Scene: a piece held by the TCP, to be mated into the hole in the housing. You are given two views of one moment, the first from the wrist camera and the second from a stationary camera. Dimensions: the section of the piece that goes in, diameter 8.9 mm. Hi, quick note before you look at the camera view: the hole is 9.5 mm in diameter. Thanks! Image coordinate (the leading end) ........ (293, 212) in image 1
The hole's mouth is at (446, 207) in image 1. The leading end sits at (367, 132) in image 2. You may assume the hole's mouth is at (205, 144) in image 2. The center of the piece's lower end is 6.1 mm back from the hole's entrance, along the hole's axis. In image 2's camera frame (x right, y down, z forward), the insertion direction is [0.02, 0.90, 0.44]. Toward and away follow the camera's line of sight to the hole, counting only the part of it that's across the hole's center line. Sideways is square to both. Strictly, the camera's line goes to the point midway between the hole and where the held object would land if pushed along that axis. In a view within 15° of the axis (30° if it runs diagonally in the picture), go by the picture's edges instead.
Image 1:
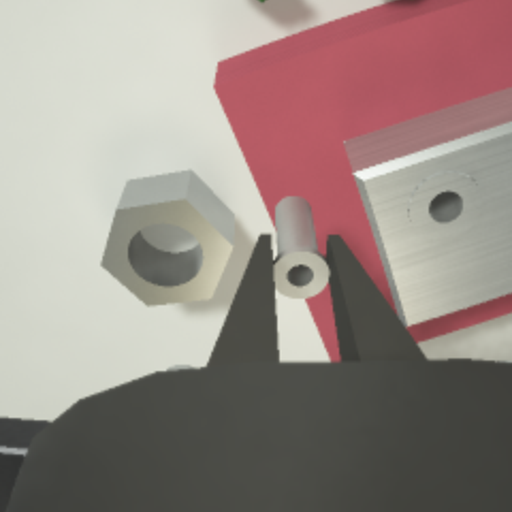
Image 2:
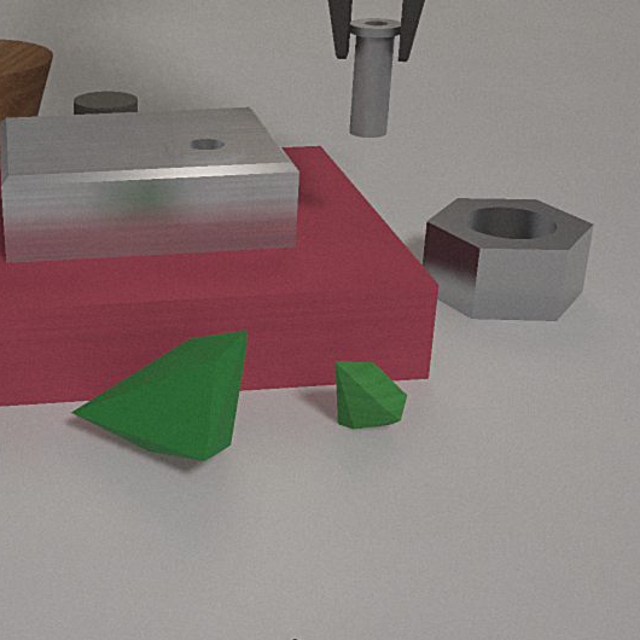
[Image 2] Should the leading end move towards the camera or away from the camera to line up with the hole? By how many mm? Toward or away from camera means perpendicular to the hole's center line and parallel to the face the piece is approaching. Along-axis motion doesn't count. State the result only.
7.1 mm away

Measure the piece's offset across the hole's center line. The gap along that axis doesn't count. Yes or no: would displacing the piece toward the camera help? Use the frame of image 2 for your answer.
No

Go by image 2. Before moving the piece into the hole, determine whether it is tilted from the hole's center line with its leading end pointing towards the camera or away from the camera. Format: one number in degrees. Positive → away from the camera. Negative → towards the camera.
0
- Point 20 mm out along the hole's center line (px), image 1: (468, 250)
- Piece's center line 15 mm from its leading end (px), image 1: (297, 246)
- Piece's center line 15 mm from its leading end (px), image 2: (372, 71)
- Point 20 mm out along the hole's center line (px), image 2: (206, 66)
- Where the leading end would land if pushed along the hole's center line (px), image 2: (366, 156)
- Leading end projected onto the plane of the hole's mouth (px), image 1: (291, 199)
